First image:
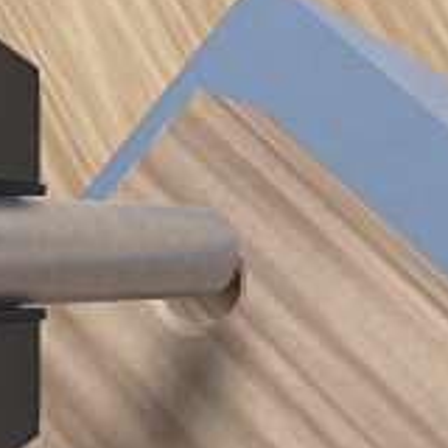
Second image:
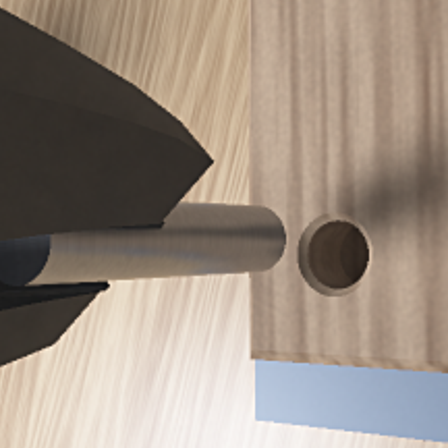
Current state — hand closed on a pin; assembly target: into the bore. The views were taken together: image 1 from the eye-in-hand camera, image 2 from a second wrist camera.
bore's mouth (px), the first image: (195, 282)
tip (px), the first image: (198, 251)
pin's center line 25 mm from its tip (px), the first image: (20, 251)
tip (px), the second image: (255, 238)
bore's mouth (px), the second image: (333, 254)
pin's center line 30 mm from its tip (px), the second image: (90, 239)
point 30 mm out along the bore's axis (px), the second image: (173, 252)
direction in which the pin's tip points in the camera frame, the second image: [0.59, 0.00, 0.81]
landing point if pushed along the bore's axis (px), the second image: (298, 240)
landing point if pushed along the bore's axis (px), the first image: (242, 256)
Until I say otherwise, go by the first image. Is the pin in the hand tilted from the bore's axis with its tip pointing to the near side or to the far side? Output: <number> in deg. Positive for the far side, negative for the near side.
-4
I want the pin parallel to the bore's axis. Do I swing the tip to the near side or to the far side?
far side
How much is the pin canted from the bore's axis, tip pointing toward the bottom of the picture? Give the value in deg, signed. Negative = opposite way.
-3
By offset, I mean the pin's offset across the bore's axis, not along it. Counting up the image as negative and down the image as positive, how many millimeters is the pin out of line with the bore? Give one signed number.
-3 mm
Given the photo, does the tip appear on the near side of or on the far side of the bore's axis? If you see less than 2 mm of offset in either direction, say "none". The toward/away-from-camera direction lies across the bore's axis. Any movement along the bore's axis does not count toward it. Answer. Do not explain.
near side
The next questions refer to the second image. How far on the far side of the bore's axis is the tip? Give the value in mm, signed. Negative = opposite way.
5
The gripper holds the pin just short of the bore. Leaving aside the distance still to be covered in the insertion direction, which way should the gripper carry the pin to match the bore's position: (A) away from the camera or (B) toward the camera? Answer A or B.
B
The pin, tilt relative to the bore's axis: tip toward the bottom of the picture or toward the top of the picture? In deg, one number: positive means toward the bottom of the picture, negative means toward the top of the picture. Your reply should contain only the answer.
-1
